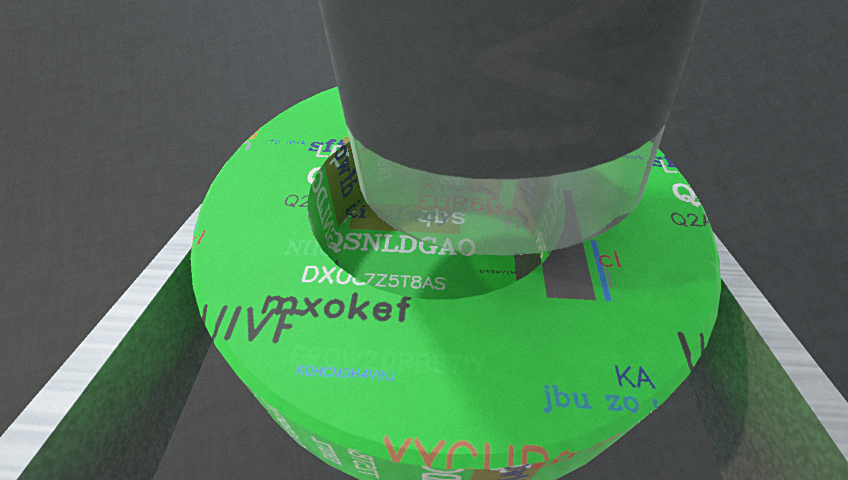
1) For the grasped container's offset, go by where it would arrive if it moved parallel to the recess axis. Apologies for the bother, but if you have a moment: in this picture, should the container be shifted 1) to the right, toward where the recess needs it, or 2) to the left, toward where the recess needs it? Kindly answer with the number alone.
2
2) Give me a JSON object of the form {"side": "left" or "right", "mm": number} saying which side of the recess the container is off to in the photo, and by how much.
{"side": "right", "mm": 10.6}
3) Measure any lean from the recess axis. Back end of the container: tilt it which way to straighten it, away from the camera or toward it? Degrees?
Toward the camera, 7°
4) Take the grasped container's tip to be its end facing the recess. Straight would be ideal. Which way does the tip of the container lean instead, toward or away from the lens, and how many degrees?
Toward the lens, 7°
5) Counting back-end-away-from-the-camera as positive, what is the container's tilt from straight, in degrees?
7 degrees
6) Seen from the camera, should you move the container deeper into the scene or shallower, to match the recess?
Deeper
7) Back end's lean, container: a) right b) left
b
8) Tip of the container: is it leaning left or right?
Right.
